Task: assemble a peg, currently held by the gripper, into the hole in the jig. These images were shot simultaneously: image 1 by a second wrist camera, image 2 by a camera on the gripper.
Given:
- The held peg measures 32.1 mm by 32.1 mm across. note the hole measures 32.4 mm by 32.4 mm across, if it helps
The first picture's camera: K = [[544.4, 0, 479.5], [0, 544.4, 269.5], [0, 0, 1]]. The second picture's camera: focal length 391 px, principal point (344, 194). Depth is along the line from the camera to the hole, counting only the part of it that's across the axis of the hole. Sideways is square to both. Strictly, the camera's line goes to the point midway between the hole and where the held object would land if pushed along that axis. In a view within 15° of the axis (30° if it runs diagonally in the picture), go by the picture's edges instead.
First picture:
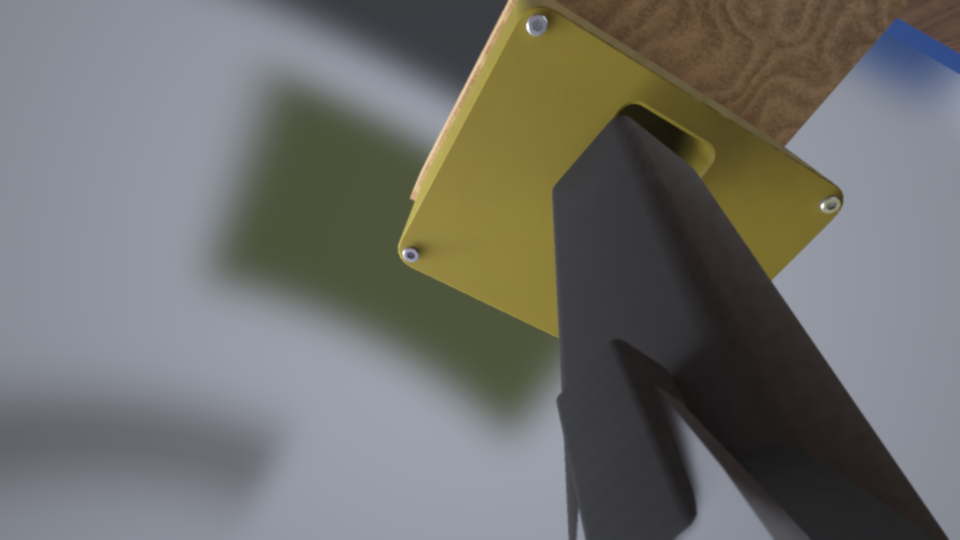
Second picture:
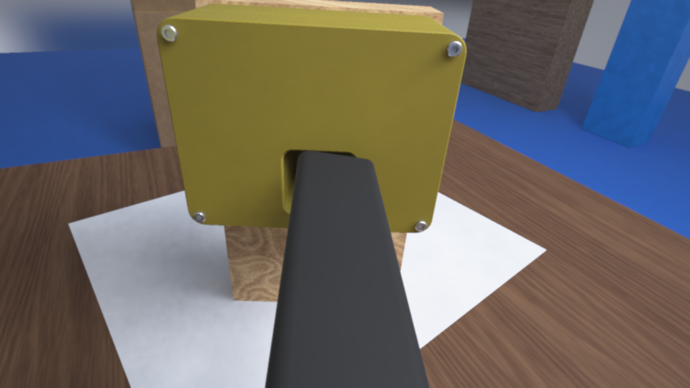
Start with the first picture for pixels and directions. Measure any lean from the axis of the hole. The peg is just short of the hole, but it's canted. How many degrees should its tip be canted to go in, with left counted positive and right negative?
+2°
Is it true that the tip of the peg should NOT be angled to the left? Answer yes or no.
no
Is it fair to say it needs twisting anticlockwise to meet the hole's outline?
Yes
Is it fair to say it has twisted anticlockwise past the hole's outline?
No
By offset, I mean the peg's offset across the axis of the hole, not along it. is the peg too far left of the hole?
yes
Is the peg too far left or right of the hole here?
left
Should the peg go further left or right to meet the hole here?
right
